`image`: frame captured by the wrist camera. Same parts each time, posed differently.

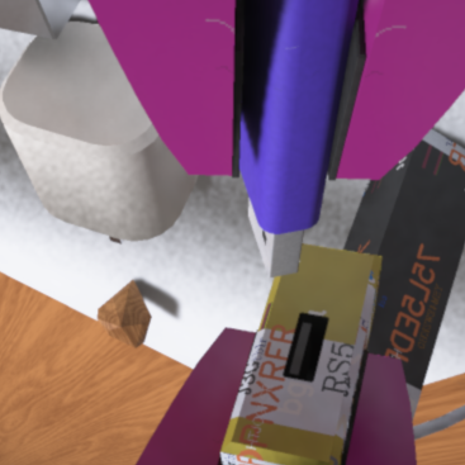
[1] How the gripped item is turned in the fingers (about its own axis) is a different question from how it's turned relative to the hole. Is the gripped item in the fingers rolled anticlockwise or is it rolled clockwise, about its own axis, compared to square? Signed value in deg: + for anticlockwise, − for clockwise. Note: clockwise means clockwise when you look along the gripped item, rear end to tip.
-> 14.8
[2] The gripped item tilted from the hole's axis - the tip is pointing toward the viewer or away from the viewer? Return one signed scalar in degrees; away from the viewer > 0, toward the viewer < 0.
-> 4.7
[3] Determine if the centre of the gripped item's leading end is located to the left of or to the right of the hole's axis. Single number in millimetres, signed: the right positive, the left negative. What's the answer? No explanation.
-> -4.9
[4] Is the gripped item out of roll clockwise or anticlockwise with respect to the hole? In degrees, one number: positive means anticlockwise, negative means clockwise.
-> 29.2
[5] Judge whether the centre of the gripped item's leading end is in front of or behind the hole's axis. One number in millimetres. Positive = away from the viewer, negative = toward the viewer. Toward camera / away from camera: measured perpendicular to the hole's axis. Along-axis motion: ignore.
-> 10.5
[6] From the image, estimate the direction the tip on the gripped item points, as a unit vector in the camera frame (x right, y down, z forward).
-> [-0.04, 0.49, 0.87]

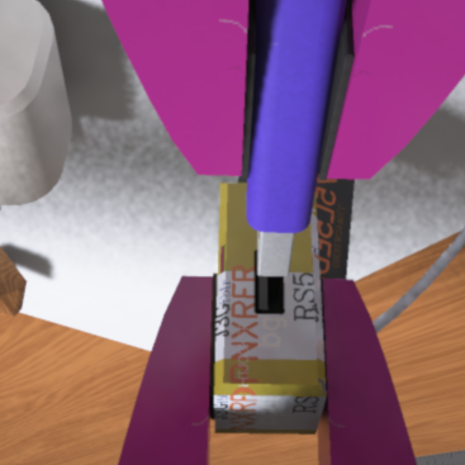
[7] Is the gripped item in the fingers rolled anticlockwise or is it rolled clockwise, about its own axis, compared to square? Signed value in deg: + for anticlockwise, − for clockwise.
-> 0.0
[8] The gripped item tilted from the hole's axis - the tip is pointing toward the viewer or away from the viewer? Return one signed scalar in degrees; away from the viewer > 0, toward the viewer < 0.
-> 0.0
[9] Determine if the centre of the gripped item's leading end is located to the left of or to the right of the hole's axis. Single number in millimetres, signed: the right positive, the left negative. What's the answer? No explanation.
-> 0.0
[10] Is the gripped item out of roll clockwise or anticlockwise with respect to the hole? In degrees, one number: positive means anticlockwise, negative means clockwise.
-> 0.0
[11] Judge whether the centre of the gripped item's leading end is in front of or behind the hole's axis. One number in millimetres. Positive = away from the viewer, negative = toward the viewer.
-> 0.0
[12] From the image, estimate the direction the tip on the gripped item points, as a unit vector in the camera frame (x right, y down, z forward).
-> [-0.04, 0.49, 0.87]

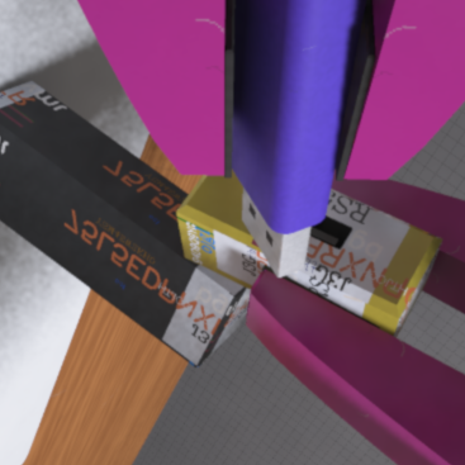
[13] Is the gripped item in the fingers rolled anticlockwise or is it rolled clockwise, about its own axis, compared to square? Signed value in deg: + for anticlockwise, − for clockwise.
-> 26.7
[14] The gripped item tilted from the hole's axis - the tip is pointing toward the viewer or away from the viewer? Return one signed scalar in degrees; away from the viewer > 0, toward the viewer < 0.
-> -4.8
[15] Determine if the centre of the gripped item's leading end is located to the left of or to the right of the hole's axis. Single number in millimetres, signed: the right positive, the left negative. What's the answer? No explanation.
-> -6.1
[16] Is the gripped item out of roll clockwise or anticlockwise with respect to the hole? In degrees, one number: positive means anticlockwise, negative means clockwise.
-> -33.8
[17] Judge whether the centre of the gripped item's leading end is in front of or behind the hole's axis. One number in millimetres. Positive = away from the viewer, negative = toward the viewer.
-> -9.4
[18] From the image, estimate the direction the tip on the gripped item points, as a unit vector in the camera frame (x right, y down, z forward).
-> [-0.04, 0.49, 0.87]

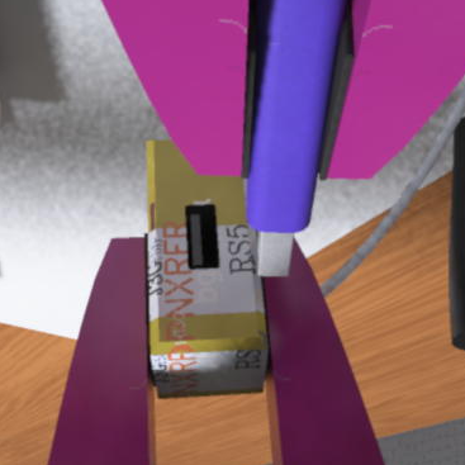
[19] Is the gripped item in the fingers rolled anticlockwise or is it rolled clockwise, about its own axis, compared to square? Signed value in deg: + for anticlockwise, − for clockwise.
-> 0.0
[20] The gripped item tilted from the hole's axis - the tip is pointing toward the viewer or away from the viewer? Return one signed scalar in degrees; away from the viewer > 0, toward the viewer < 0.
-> 0.0
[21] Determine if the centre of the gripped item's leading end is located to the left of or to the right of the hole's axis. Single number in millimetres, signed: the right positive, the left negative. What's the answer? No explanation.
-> 10.7
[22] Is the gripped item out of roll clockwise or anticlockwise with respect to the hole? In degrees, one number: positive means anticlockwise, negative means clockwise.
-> -4.8
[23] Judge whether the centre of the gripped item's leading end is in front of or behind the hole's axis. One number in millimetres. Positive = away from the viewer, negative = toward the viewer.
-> -3.1
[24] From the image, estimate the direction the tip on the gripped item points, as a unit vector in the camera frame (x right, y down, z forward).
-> [-0.04, 0.49, 0.87]
